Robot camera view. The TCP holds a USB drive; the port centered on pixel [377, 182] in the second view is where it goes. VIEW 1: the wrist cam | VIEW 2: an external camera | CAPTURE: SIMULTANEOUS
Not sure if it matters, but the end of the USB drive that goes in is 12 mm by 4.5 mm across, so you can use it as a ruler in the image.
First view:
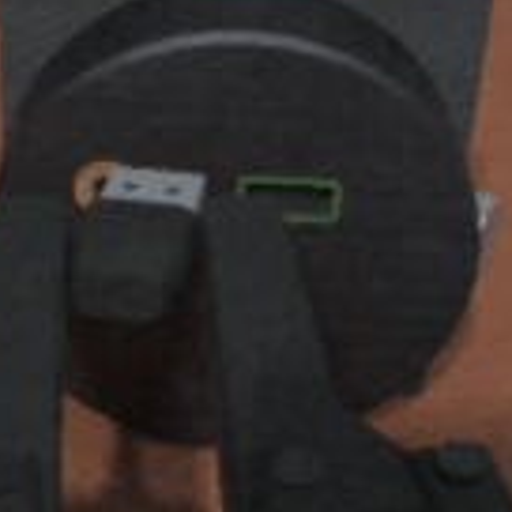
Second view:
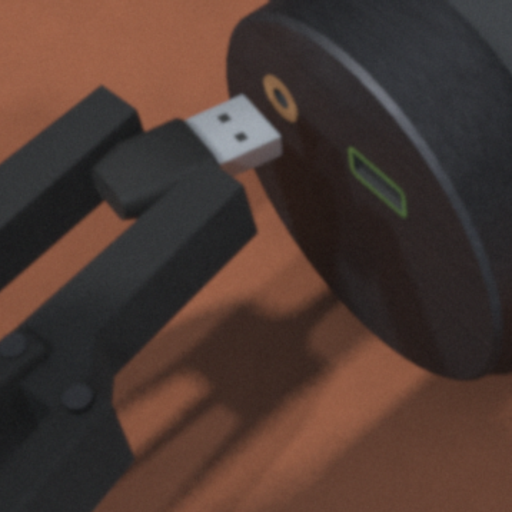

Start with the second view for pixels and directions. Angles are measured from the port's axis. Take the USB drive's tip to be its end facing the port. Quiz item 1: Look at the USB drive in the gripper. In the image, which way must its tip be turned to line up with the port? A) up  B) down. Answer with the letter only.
A
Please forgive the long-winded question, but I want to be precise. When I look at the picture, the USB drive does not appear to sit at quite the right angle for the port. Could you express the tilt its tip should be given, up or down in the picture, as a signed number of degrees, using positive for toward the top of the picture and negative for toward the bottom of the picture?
+8°
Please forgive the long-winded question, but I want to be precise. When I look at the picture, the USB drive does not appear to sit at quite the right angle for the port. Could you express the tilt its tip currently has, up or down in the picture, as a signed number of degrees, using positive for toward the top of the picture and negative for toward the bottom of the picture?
-8°
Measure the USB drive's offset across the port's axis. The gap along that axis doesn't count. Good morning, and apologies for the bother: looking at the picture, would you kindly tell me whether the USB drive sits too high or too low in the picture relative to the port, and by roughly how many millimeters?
Too high, by 18 mm
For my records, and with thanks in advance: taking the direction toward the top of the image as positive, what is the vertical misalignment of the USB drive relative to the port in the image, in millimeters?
+18 mm
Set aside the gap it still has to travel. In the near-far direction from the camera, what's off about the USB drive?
It's too far from the camera.
